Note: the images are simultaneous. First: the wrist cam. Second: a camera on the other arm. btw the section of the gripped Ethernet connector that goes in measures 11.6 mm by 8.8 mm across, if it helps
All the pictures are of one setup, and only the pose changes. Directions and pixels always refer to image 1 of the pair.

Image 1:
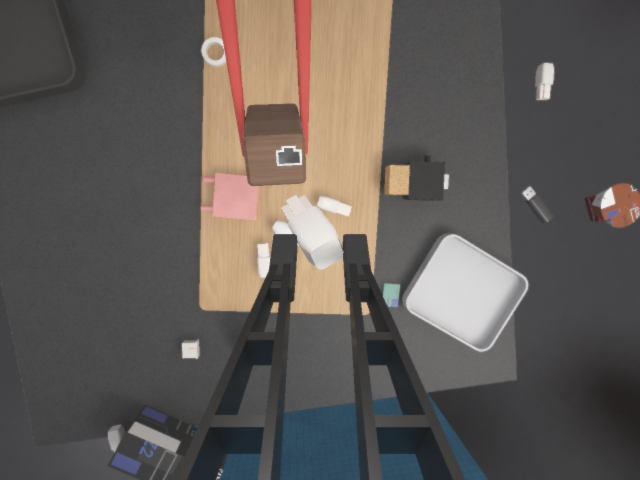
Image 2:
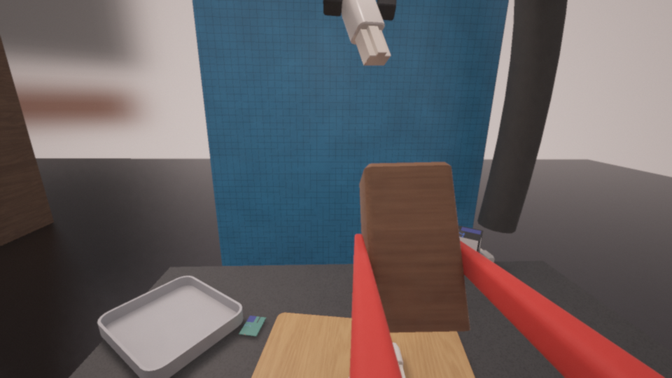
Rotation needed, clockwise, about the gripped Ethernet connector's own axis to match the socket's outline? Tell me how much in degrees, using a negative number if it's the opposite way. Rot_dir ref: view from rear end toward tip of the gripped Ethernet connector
21
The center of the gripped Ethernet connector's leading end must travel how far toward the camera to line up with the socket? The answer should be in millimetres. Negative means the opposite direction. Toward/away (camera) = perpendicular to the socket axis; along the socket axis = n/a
0
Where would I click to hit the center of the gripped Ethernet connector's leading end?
(295, 206)
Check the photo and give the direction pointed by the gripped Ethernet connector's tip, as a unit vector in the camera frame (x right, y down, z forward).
[-0.37, -0.54, 0.76]

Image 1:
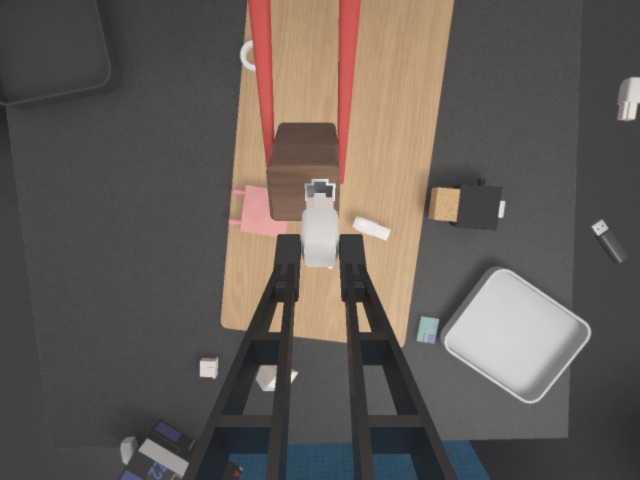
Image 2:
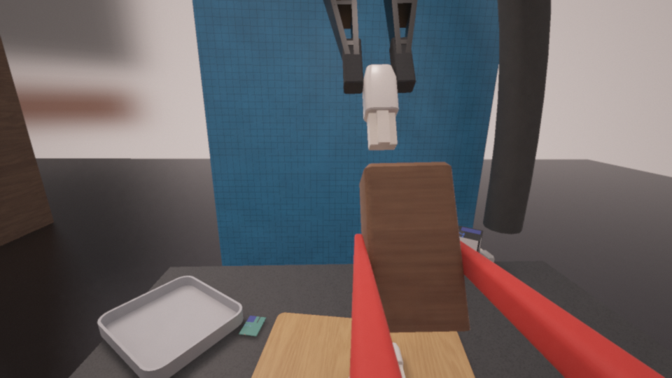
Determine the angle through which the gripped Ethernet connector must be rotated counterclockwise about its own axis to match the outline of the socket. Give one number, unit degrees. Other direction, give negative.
0
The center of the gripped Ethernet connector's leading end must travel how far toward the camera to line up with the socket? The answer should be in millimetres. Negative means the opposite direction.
0
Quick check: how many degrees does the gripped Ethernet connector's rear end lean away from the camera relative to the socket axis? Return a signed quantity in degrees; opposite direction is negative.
0
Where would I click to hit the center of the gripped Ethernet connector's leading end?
(320, 203)
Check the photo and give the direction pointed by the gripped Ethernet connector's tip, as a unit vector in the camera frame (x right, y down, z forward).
[0.00, -0.59, 0.81]

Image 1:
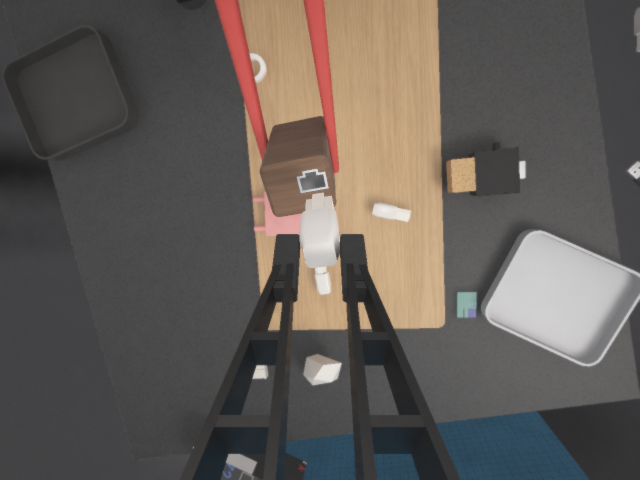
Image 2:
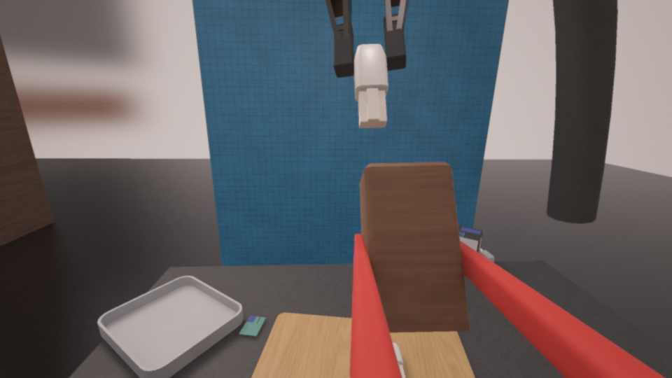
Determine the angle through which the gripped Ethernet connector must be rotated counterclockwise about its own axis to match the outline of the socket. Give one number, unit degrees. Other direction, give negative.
1
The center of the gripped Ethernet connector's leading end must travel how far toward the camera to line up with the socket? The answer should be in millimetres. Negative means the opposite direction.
-1
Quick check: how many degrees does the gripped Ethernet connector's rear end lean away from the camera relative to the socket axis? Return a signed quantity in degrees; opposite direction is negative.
0
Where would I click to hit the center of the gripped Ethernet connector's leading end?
(320, 203)
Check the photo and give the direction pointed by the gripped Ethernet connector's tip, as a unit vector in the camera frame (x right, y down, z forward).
[0.00, -0.59, 0.81]

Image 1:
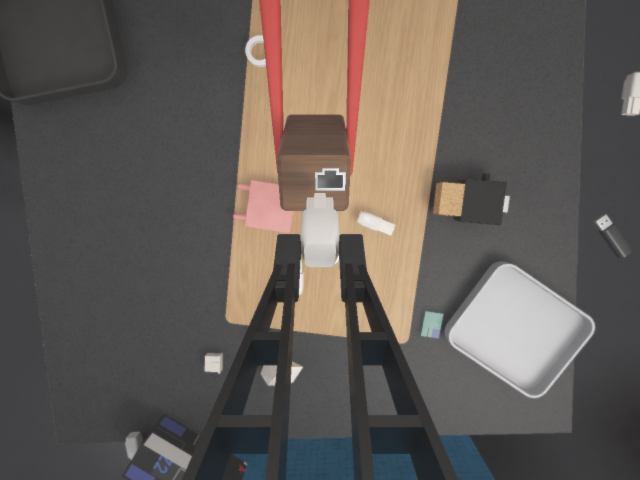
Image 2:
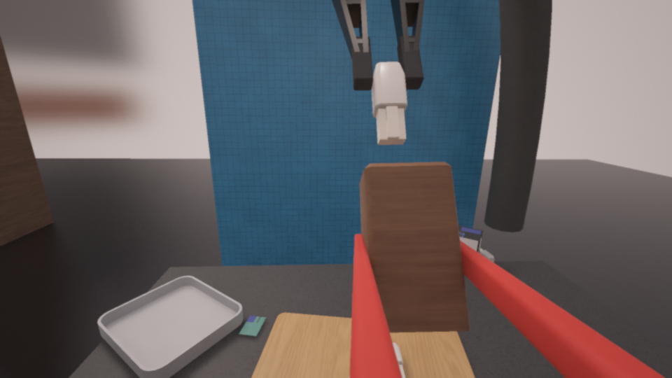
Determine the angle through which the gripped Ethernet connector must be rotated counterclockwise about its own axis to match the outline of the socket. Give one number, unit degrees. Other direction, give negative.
0
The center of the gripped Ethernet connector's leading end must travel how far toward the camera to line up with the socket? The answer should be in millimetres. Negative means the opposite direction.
3
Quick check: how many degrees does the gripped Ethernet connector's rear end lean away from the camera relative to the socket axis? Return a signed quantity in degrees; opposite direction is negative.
0
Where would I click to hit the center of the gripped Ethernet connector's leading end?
(320, 203)
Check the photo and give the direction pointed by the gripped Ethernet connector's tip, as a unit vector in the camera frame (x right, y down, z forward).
[0.00, -0.59, 0.81]

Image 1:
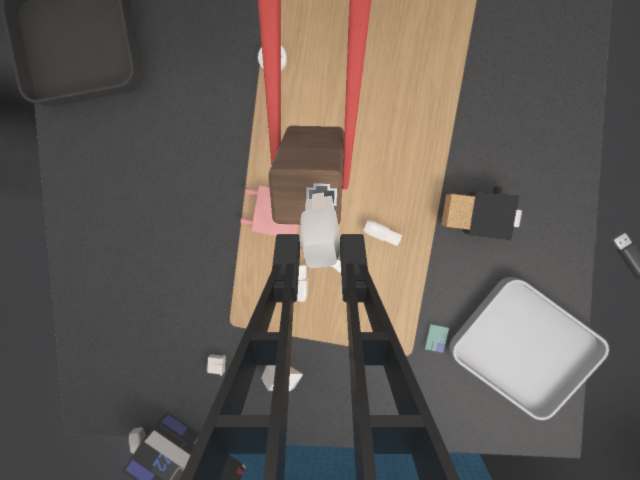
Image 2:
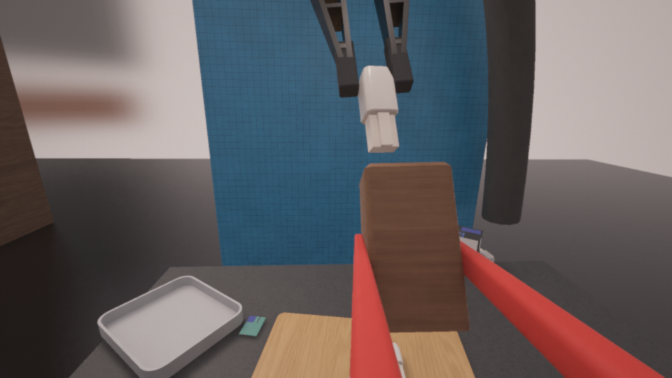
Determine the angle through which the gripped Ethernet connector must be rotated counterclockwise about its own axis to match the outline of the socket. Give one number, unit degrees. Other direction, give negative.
-10
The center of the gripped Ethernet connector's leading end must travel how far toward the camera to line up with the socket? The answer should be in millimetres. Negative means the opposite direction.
-1
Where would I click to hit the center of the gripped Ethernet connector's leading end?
(320, 203)
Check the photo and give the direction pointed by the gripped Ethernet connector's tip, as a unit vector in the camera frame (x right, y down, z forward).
[0.00, -0.59, 0.81]

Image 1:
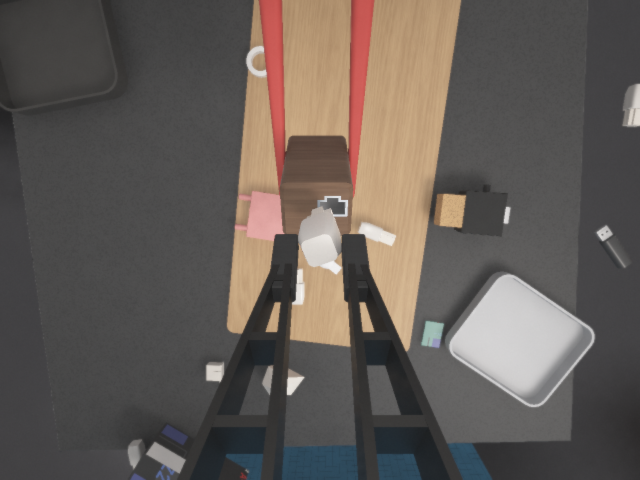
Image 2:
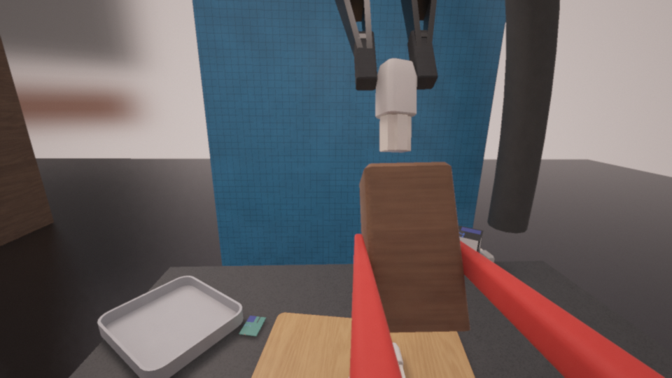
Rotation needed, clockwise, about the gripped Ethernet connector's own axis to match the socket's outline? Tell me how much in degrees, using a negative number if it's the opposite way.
21
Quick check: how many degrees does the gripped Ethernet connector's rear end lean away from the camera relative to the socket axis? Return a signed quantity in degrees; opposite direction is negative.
-15
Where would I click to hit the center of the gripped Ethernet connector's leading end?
(321, 218)
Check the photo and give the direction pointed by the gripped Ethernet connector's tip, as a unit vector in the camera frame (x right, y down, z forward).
[0.02, -0.37, 0.93]
